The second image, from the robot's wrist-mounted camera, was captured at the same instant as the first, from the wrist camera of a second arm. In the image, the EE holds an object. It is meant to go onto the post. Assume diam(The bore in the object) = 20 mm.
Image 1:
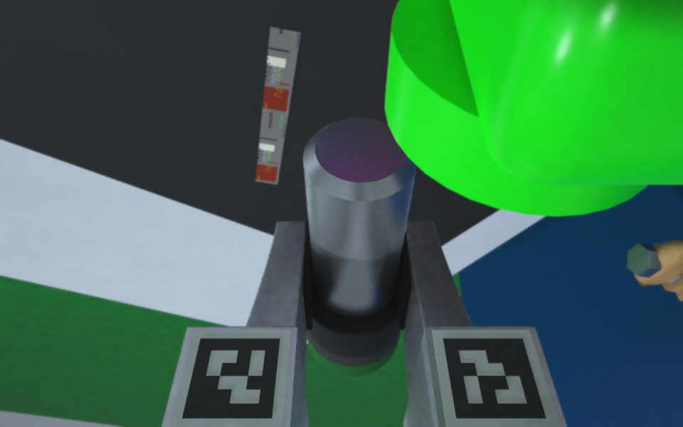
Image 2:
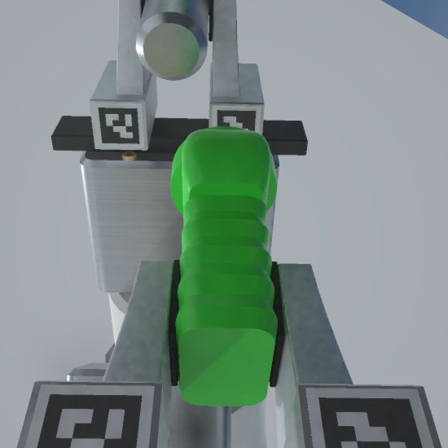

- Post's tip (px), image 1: x=360, y=148
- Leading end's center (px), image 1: x=518, y=111
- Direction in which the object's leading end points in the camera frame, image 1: [0.00, 0.61, 0.79]
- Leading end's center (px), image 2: x=223, y=169
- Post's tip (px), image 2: x=171, y=51
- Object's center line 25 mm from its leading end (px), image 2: x=224, y=238
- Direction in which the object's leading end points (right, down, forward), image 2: [0.00, -0.70, 0.72]
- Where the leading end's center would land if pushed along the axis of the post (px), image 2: x=223, y=117
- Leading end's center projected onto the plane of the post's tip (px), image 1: x=466, y=250
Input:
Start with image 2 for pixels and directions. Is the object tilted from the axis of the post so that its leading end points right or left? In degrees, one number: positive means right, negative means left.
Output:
0
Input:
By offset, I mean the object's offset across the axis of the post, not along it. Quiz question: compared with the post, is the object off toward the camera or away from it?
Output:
Away from it
